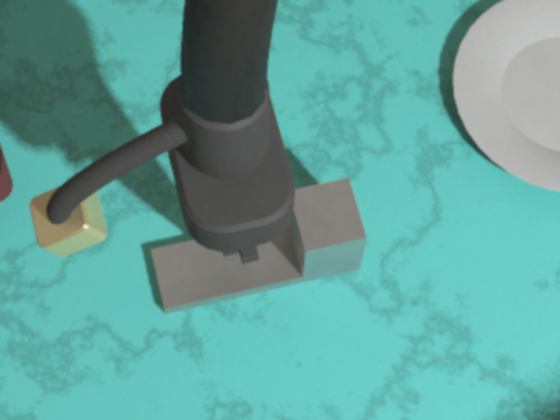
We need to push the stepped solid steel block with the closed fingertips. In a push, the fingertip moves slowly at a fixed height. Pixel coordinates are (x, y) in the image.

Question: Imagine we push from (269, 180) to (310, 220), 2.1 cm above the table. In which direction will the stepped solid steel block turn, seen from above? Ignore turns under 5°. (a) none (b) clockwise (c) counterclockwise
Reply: b
